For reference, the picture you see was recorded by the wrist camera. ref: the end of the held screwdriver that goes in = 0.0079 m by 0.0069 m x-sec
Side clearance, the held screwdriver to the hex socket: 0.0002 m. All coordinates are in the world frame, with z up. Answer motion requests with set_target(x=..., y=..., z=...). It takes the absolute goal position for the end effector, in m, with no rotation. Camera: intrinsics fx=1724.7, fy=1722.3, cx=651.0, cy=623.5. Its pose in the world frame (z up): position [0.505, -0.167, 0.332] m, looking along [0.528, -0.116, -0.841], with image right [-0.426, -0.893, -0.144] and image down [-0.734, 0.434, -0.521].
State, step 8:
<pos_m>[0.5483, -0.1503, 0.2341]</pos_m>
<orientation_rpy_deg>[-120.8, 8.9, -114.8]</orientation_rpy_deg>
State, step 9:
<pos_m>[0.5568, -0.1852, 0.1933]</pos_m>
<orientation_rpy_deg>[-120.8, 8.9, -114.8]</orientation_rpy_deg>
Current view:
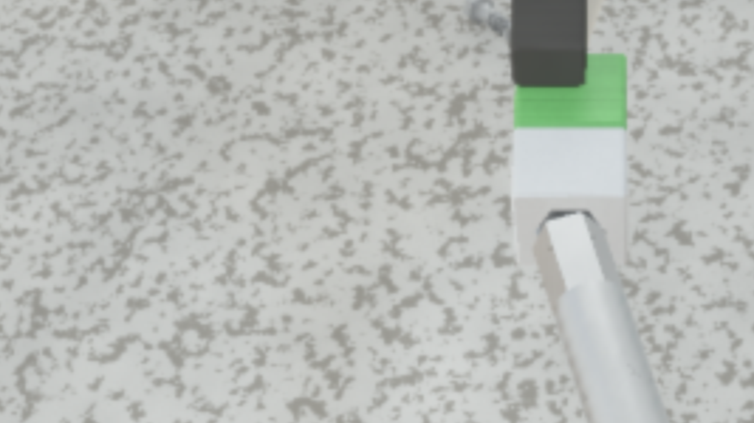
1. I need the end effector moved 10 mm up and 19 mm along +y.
set_target(x=0.5568, y=-0.1662, z=0.2033)
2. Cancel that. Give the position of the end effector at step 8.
[0.5483, -0.1503, 0.2341]
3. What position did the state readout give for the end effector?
[0.5568, -0.1852, 0.1933]
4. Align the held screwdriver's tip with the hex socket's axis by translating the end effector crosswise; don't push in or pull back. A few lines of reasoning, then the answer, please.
Now at [0.5568, -0.1852, 0.1933]
Move by [0.0011, 0.0016, -0.0119]
x: 0.5568 + 0.0011 = 0.5579
y: -0.1852 + 0.0016 = -0.1836
z: 0.1933 - 0.0119 = 0.1814
Final answer: set_target(x=0.5579, y=-0.1836, z=0.1814)
